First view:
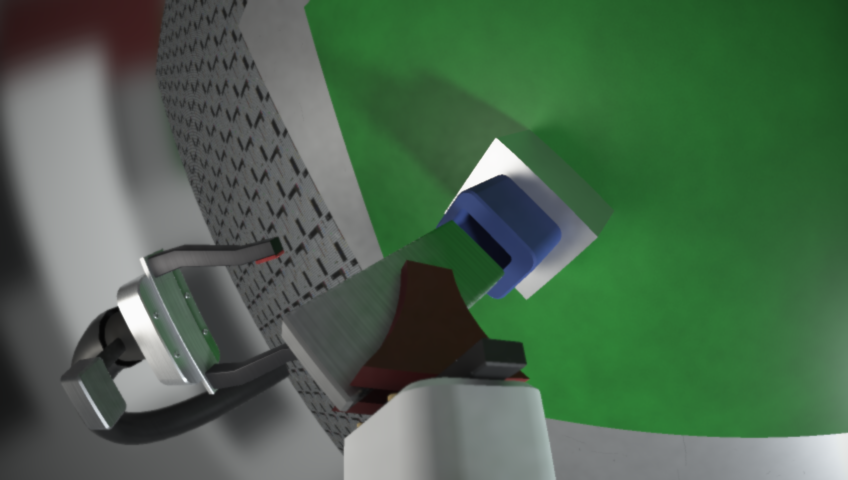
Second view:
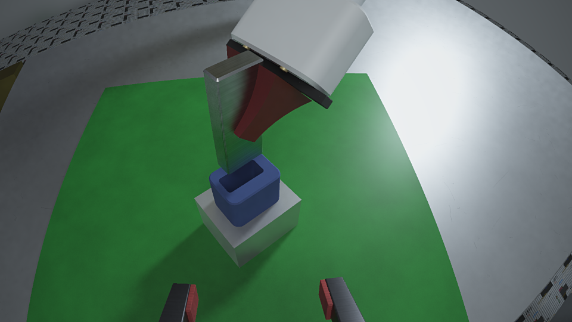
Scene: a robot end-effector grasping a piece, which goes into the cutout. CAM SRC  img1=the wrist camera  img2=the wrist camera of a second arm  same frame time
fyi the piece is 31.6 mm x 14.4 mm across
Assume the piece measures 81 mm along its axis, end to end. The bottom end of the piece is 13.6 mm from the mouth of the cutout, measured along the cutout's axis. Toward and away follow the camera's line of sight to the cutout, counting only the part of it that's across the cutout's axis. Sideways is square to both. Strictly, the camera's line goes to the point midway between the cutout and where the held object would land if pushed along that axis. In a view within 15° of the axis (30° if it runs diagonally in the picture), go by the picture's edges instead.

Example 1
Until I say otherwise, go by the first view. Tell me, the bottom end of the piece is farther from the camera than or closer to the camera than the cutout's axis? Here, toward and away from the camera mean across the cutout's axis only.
Closer
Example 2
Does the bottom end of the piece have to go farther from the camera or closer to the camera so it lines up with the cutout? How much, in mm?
4.4 mm farther
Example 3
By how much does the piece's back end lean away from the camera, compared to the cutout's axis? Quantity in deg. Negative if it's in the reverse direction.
2
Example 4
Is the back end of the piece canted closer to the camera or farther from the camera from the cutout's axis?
Farther
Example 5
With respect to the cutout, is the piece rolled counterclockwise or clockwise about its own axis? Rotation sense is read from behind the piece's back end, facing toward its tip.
Counterclockwise
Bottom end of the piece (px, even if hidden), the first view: (471,254)
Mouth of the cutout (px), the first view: (478,242)
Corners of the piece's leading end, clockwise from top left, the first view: (453,221), (503,271), (489,286), (442,239)
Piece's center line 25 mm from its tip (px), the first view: (434,281)
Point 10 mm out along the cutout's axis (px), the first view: (466,251)
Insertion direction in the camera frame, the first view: [0.62, -0.37, 0.70]
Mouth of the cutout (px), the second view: (241,175)
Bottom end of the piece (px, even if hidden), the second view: (240,158)
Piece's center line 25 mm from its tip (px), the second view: (238,134)
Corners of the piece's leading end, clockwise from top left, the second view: (219,163), (250,144), (261,153), (229,174)
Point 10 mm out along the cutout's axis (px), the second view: (240,167)
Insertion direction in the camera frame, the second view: [-0.04, 0.65, 0.76]
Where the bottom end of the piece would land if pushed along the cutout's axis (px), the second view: (241,170)
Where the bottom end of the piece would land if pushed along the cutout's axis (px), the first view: (488,242)
